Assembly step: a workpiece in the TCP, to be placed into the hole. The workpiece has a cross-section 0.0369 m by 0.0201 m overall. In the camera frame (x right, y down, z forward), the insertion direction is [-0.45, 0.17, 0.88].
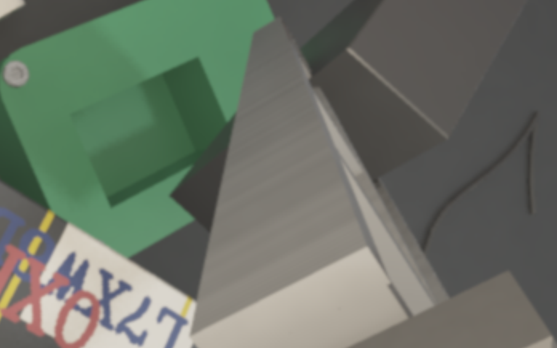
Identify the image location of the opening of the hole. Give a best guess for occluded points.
[156, 128]
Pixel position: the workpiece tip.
[244, 170]
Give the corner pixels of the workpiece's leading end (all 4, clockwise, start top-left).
[251, 92], [312, 147], [235, 256], [168, 196]
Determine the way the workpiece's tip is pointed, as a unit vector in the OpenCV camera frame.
[-0.34, 0.41, 0.85]
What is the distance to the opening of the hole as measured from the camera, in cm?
21.9 cm
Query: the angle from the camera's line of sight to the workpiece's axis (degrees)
34°
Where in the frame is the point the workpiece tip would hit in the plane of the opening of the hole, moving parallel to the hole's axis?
[178, 181]
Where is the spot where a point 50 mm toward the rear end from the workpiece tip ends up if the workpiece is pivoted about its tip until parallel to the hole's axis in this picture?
[402, 144]
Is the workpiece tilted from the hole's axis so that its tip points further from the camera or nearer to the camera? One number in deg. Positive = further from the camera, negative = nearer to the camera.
3
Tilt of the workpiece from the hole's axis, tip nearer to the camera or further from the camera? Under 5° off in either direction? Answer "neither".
neither
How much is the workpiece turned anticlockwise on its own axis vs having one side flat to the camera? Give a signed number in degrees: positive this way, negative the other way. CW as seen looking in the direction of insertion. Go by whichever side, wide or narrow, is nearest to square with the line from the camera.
14
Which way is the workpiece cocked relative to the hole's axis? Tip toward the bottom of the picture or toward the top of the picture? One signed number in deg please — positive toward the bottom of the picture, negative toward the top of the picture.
15
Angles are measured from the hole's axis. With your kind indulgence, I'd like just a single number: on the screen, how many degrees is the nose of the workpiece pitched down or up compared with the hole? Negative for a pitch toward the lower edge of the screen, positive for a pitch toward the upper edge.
-15°
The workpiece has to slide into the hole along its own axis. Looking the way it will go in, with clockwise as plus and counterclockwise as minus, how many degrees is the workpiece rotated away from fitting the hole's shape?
-20°
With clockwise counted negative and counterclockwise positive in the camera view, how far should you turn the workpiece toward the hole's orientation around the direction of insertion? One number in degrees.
-20°
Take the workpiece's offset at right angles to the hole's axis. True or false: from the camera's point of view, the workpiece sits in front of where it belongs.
False
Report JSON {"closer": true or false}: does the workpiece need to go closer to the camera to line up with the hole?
{"closer": true}
